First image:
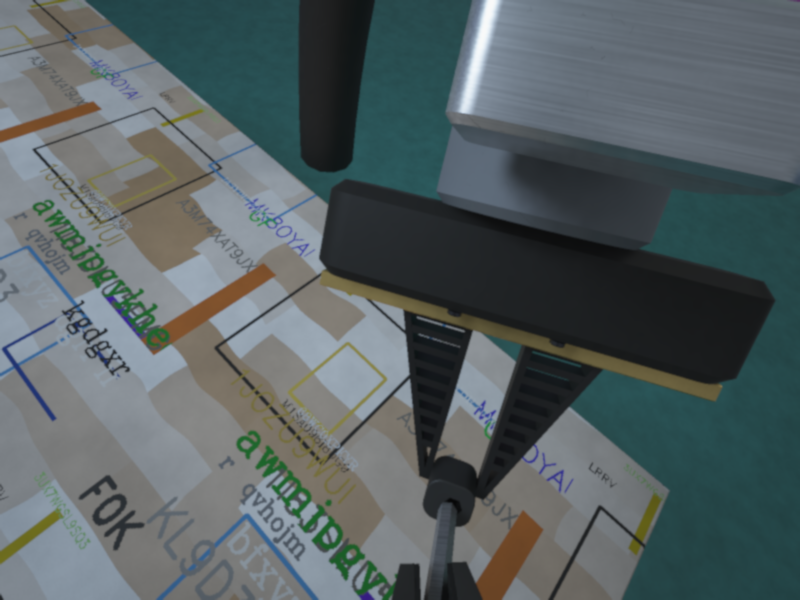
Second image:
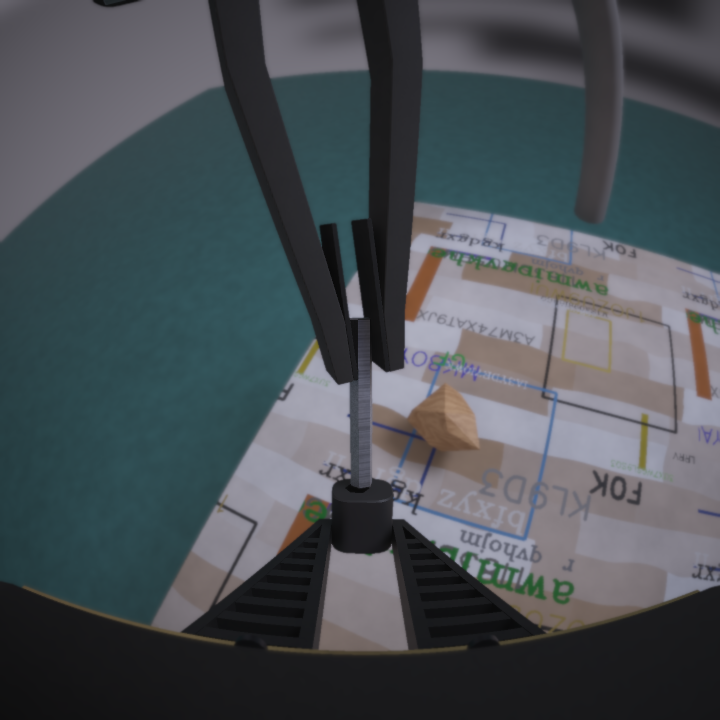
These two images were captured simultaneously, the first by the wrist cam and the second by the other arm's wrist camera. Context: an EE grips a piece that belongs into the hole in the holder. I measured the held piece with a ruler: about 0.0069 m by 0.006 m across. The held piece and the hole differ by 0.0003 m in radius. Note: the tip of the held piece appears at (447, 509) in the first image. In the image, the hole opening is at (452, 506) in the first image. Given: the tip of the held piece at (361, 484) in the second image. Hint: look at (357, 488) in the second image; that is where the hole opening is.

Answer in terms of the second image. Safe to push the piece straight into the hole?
Not yet. Turn the piece 18° clockwise, as seen from its back end. Move the piece 1 mm to the left and 1 mm nearer to the camera. Then guide it straight in.
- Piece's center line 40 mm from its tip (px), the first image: (436, 597)
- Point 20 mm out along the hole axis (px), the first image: (446, 544)
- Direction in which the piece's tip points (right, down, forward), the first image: [0.19, -0.12, 0.97]
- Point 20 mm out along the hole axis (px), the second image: (358, 425)
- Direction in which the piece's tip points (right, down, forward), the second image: [0.01, 0.99, 0.15]
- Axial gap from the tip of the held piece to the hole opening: 1 mm
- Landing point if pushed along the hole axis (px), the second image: (361, 486)
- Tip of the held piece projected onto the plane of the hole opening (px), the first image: (447, 508)
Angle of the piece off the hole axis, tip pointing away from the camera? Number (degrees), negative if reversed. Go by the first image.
1
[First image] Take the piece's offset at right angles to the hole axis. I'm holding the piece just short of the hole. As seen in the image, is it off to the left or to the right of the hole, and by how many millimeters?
To the left, 1 mm
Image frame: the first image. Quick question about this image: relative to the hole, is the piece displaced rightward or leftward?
It's displaced leftward.
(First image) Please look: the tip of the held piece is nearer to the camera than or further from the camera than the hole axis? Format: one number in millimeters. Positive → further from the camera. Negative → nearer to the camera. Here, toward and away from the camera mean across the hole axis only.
1
